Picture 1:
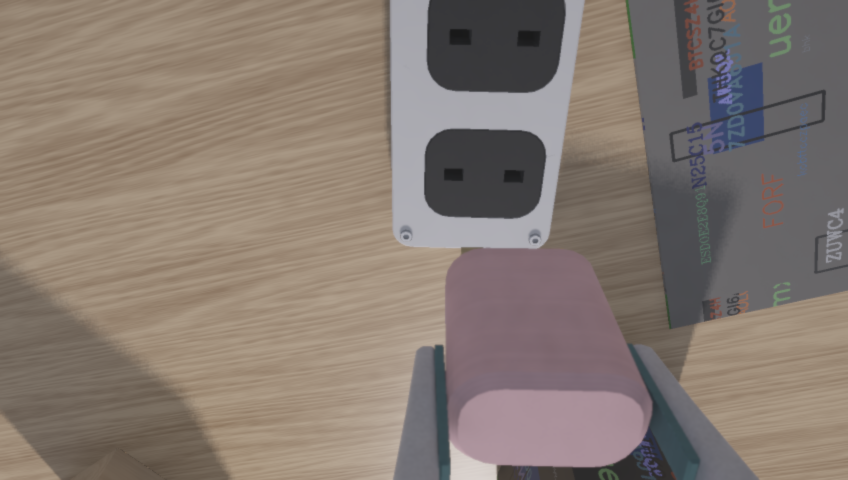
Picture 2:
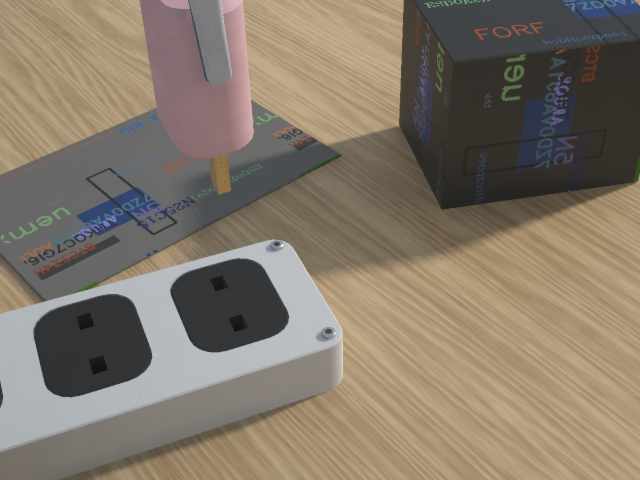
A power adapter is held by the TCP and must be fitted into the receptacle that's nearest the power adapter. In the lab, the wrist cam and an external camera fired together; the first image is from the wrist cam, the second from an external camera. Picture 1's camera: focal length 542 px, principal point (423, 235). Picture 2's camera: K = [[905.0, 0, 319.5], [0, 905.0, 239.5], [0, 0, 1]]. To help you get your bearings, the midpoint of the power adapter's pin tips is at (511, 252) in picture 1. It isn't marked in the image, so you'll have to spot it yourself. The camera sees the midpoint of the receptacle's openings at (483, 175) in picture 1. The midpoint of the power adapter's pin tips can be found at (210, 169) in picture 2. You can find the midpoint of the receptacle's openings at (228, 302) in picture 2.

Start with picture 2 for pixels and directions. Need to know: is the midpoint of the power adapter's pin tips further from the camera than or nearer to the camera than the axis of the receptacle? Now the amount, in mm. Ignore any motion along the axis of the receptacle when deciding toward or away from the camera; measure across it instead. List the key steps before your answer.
Picture 2: tip at (210, 169), receptacle at (228, 302)
Picture 1: tip at (511, 252), receptacle at (483, 175)
Let g be the gap along the axis, d the offset away from picture 2's camera, and s the offset to the right in picture 2
s ≈ -0.6 mm
In picture 2 it looks 42.2 mm out along the axis: 0.73 g + 0.68 d = 42.2
In picture 1 it looks 3.9 mm across the axis (right is positive): 0.9 d - 0.44 s = 3.9
Solving: g = 54.0 mm, d = 4.0 mm
So: Further, 4.0 mm
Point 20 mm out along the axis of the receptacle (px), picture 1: (487, 199)
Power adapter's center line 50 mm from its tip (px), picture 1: (538, 381)
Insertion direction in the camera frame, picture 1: [0.03, -0.49, 0.87]
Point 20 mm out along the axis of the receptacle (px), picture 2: (223, 259)
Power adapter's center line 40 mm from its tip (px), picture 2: (196, 55)
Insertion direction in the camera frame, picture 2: [0.02, 0.77, 0.64]
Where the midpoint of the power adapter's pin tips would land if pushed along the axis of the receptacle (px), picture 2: (225, 295)
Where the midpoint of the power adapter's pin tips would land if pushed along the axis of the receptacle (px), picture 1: (495, 176)

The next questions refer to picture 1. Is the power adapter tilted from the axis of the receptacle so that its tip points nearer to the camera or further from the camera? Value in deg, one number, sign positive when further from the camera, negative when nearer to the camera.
0
